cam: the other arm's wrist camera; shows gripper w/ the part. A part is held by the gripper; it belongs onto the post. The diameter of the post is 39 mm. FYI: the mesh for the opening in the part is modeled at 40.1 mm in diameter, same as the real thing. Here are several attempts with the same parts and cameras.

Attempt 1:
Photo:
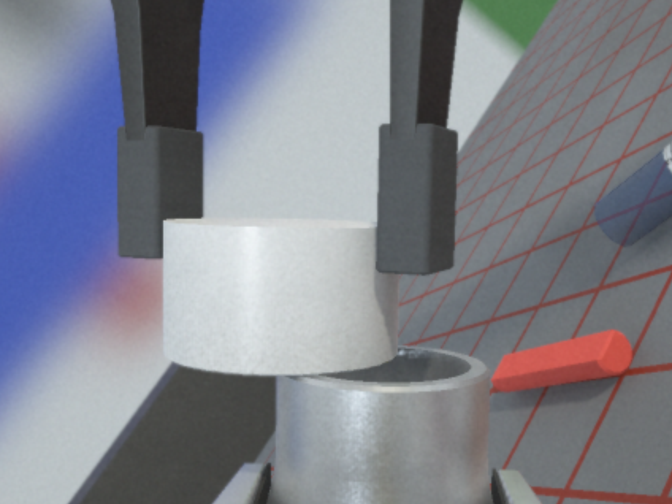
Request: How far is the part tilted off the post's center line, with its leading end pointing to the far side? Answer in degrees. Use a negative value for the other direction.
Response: 0.0
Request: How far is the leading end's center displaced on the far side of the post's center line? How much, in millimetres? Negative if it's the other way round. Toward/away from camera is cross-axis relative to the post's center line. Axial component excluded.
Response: +9.7
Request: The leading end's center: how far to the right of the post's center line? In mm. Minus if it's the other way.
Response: -19.2
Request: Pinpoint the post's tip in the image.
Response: (383, 363)

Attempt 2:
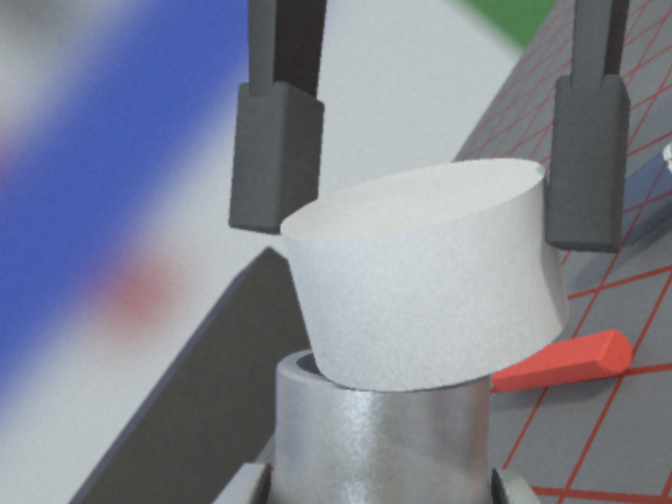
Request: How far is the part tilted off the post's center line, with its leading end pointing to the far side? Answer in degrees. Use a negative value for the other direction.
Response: +12.5
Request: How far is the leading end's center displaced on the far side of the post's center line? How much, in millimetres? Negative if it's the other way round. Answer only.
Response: -5.9
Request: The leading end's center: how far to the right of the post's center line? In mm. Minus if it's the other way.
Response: +10.0
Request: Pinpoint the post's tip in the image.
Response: (383, 363)

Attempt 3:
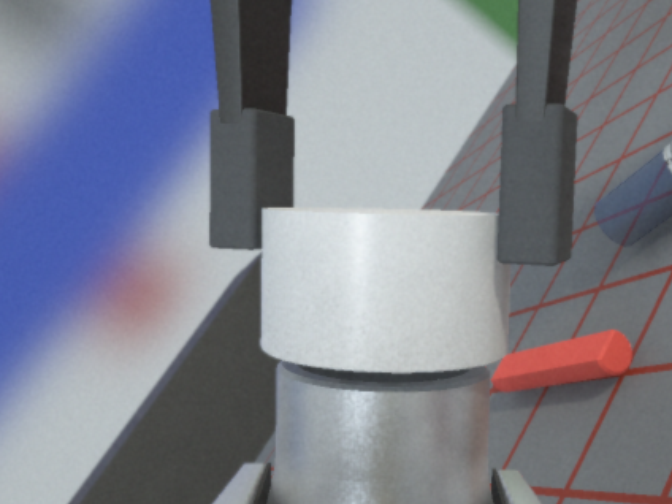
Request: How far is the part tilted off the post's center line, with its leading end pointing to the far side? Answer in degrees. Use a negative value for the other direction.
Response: 0.0
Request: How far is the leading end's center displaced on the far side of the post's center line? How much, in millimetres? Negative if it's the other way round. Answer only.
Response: 0.0
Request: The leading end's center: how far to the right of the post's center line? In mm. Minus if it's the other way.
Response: 0.0
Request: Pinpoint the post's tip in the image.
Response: (383, 363)

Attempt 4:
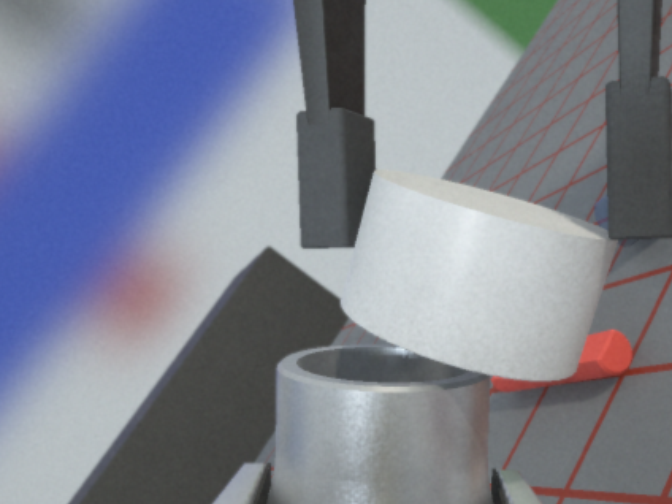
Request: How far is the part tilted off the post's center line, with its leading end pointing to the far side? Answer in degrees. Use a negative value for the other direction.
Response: +5.9
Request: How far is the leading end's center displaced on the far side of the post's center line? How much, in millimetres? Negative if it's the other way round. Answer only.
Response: +2.5
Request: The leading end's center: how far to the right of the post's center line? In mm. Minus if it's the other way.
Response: +13.4
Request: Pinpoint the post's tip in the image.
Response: (383, 363)

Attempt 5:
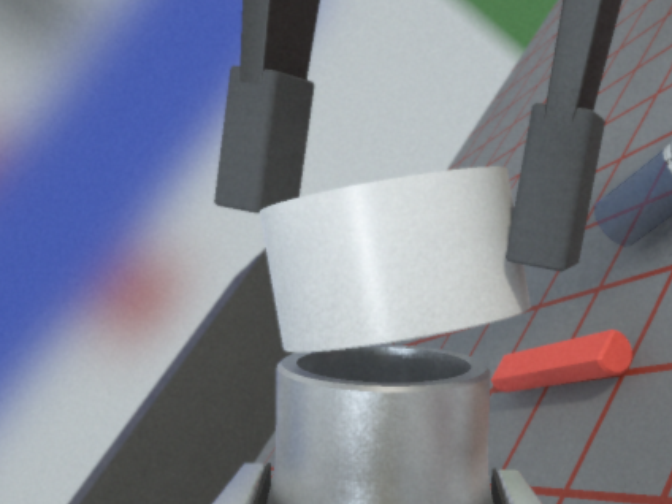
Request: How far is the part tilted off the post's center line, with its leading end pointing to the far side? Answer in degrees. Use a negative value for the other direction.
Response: -4.3
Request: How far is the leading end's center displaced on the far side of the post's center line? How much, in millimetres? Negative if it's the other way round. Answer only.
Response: -1.9
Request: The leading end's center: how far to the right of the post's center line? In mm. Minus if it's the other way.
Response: +4.0
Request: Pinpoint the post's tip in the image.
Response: (383, 363)

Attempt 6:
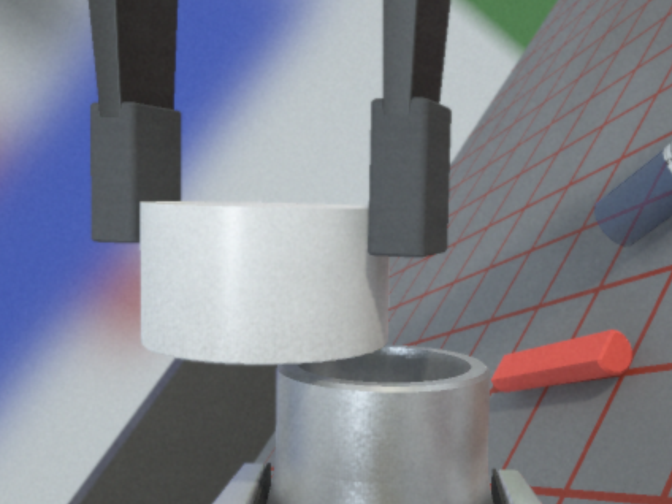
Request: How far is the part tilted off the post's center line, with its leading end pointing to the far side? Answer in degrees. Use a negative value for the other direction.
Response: +0.1
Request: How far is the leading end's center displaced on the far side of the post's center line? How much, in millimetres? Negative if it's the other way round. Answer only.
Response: +2.6
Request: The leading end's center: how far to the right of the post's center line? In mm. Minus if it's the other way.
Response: -21.6
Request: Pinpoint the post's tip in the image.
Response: (383, 363)

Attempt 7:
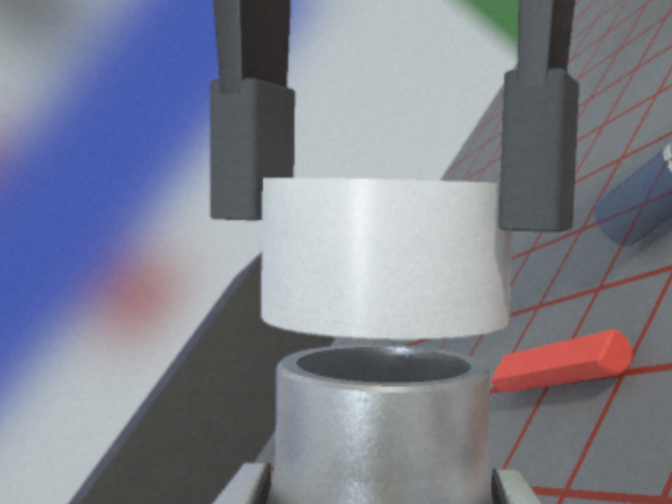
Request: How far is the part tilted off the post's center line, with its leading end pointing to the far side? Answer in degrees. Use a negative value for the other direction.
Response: 0.0
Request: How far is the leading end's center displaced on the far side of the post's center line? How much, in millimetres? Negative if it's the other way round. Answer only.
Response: -0.1
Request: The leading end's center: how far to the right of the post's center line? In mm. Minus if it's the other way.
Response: 0.0
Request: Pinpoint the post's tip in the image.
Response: (383, 363)
